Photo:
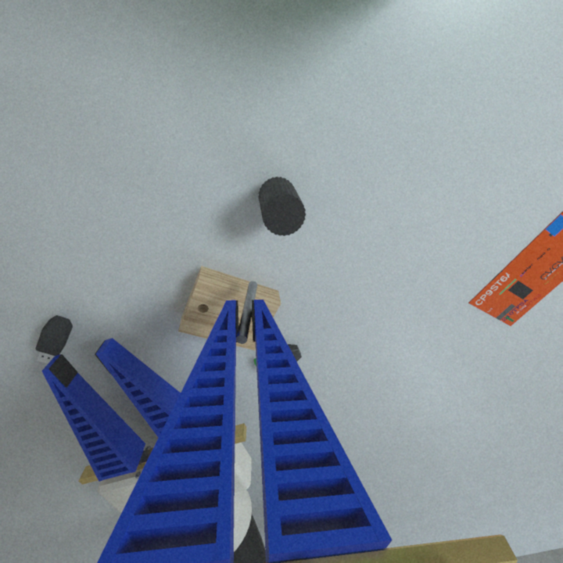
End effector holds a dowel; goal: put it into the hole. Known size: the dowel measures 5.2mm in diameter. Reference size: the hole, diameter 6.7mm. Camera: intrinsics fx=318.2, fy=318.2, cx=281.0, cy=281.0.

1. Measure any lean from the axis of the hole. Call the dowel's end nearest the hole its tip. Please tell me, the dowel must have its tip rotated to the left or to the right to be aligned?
To the left.
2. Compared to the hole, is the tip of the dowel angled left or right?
Right.
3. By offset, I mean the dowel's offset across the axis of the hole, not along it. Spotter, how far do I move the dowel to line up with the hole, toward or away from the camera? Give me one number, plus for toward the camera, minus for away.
-23.4 mm
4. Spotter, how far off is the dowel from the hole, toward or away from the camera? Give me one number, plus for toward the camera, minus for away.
+23.4 mm
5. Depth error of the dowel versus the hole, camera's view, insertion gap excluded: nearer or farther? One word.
nearer
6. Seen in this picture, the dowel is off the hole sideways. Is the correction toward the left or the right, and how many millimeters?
Toward the left, 28.8 mm
